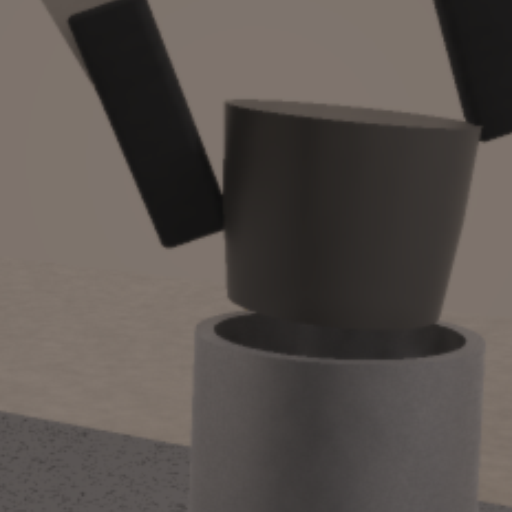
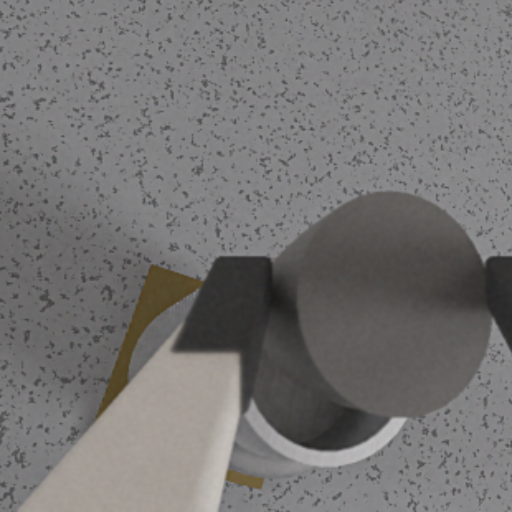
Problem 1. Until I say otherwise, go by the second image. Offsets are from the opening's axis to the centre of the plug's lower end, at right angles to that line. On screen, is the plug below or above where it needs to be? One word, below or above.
above

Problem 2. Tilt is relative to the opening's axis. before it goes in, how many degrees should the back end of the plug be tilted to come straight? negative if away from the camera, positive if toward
+2.8°

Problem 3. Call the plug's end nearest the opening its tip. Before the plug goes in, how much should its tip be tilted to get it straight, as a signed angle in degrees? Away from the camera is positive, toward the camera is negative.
+2.8°

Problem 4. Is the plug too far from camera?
Yes

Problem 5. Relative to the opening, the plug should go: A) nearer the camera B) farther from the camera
A

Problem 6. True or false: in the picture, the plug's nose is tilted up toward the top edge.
True

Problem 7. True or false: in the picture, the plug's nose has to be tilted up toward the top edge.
False
